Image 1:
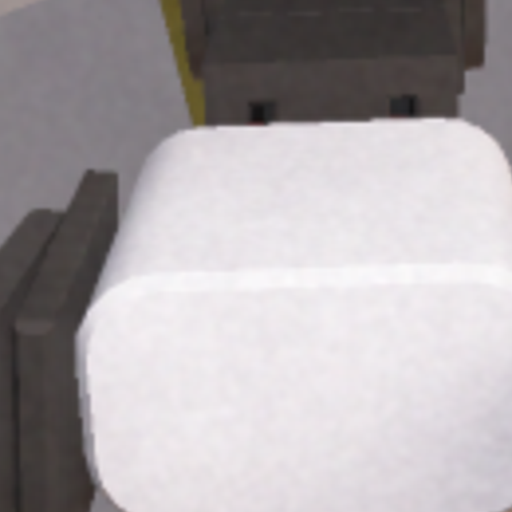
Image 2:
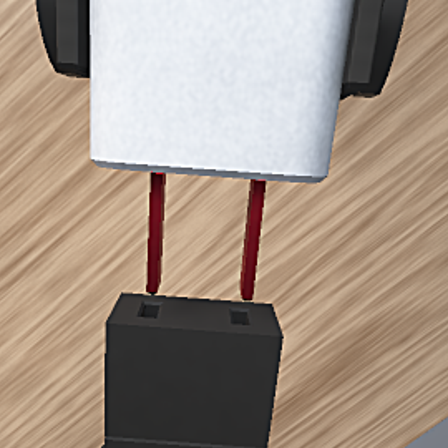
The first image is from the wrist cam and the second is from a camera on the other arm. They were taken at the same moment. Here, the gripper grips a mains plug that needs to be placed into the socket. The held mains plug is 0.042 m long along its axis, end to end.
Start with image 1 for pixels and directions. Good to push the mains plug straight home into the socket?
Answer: Yes. It's lined up and straight, so push it straight in.

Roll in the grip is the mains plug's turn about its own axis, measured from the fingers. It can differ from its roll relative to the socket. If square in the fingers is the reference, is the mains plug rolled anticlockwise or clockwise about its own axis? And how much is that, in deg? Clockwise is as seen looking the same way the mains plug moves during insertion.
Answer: 5° anticlockwise

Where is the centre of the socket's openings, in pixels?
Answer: [332, 139]

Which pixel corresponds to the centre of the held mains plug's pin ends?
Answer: [328, 151]

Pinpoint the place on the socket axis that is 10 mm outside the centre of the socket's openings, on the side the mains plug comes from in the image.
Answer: [331, 180]

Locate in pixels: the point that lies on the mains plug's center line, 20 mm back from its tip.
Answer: [324, 248]

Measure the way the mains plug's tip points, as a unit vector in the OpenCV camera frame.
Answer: [0.01, -0.25, 0.97]

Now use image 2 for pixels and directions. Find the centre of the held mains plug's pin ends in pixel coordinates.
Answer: [199, 292]

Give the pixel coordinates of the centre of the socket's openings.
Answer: [195, 312]

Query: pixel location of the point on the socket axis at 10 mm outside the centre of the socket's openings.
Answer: [201, 240]

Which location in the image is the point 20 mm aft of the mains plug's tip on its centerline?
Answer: [211, 133]

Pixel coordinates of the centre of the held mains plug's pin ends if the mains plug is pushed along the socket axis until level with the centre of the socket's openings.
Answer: [198, 312]

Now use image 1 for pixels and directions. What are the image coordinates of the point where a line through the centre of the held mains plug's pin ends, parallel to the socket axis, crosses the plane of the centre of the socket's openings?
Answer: [329, 140]
